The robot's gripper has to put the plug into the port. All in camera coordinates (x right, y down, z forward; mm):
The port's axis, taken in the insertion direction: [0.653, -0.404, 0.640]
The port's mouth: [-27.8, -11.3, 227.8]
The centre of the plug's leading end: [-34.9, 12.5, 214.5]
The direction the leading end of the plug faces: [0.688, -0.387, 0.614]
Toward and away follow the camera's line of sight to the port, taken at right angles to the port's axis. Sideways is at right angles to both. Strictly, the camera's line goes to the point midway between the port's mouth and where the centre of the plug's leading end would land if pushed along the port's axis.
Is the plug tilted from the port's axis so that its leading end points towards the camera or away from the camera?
Towards
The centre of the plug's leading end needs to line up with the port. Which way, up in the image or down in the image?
Up
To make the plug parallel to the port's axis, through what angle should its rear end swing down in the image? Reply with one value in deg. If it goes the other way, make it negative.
2
